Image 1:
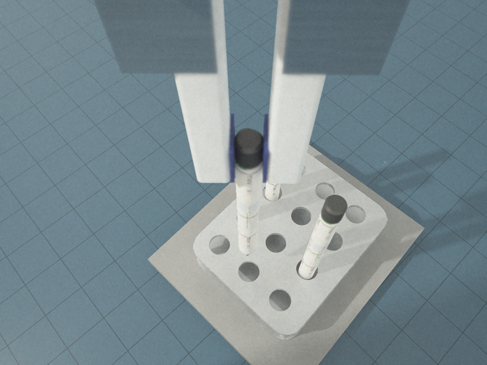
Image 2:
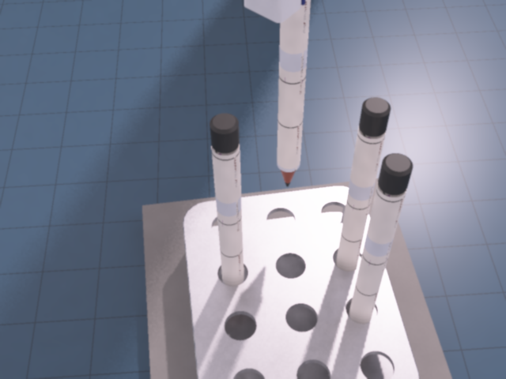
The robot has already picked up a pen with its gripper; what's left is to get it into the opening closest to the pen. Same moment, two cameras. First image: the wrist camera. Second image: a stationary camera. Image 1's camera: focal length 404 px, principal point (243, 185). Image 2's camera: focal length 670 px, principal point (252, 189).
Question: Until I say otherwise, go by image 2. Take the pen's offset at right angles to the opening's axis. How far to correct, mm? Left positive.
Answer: 2.1 mm
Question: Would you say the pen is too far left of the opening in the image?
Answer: No
